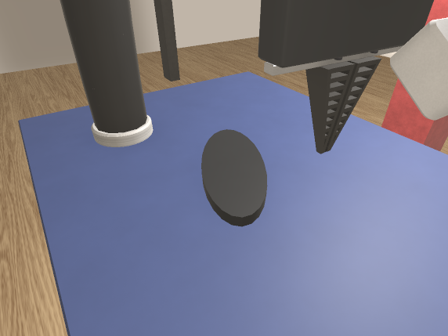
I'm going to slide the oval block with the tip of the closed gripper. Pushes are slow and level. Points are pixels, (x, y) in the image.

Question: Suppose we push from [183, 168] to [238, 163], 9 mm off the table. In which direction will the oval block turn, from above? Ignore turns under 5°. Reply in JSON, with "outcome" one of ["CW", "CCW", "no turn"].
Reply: {"outcome": "CW"}
